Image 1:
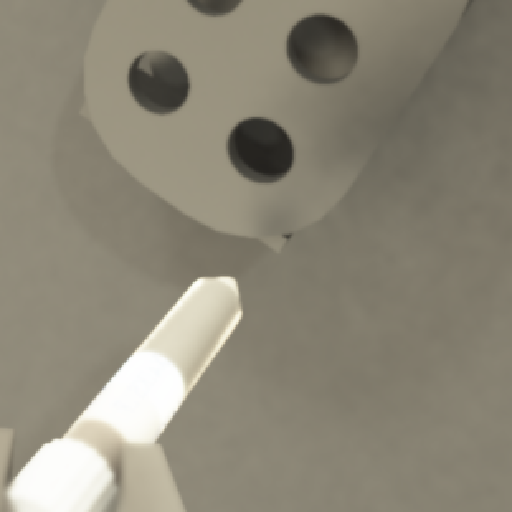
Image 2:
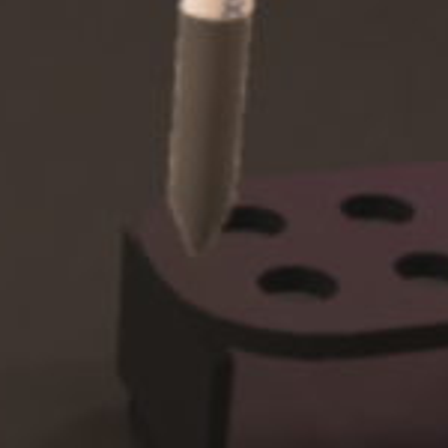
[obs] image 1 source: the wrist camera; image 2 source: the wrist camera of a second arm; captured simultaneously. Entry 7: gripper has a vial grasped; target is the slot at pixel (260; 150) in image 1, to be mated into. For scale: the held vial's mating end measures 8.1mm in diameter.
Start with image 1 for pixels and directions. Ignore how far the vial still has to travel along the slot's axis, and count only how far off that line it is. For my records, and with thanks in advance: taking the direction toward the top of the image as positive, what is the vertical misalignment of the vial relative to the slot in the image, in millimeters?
-18.6 mm
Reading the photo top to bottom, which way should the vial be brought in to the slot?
Toward the top
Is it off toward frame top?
No
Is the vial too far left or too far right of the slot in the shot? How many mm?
Left, 1.2 mm
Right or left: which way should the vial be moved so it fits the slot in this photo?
right
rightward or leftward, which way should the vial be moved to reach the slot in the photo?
rightward
